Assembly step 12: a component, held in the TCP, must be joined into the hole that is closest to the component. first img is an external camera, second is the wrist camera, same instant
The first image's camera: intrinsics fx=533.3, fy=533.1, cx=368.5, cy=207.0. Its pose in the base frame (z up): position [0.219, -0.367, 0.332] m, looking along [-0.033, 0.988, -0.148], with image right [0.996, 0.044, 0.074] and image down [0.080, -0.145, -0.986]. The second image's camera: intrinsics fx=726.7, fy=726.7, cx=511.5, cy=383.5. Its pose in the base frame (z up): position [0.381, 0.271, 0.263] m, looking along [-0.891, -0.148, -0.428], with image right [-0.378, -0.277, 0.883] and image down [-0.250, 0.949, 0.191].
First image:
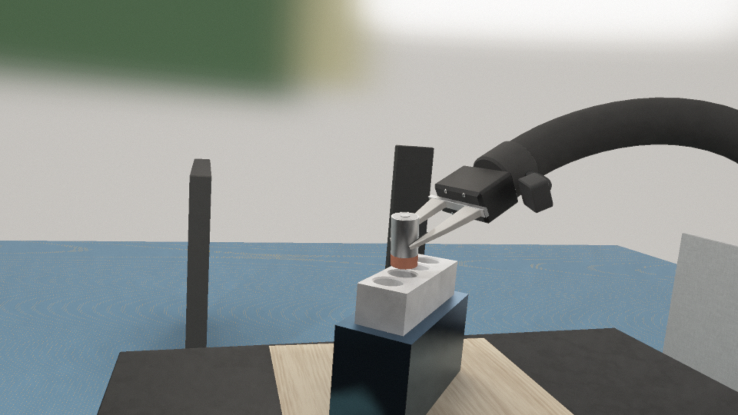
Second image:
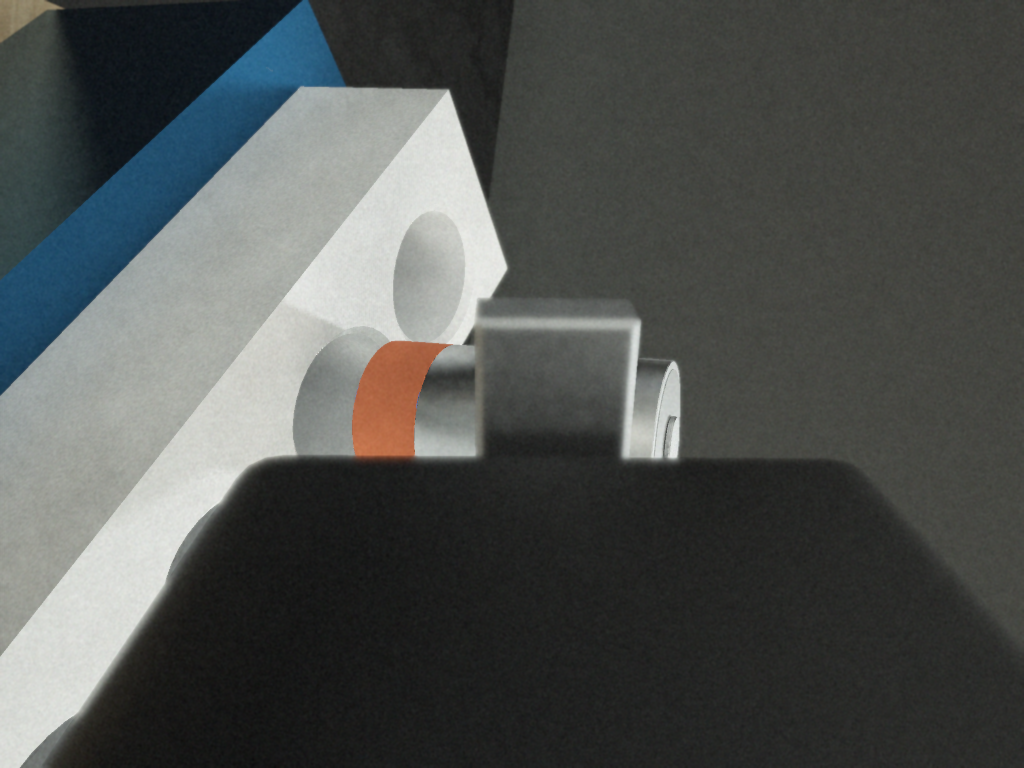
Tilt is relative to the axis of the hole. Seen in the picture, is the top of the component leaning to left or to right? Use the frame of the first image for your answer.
left

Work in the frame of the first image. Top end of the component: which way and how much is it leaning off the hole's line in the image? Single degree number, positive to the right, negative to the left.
-3.3°

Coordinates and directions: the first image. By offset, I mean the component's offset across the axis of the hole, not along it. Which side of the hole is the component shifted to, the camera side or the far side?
The camera side, 0.9 mm.

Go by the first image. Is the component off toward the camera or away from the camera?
toward the camera

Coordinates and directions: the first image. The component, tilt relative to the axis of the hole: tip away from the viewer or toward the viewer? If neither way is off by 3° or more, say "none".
Away

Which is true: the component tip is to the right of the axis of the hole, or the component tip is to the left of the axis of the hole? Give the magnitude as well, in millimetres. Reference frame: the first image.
0.6 mm right

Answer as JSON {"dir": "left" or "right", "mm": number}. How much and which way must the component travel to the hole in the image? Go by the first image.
{"dir": "left", "mm": 0.6}
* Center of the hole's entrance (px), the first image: [402, 273]
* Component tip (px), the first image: [404, 264]
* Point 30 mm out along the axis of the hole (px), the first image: [404, 249]
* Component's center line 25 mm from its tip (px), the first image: [404, 245]
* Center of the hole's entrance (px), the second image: [352, 408]
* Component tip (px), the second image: [392, 414]
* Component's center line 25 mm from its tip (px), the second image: [495, 425]
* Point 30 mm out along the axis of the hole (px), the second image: [464, 437]
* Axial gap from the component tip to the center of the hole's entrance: 11.2 mm
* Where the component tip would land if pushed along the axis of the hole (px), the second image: [352, 403]
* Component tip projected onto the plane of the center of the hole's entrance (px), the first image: [403, 273]

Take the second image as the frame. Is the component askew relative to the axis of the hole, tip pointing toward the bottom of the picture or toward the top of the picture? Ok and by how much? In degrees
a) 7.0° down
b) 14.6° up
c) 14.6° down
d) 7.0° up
a

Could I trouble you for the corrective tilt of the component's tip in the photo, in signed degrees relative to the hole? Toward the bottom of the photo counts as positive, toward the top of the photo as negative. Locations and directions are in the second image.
-7.0°

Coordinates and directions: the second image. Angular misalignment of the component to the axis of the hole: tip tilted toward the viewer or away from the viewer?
Toward
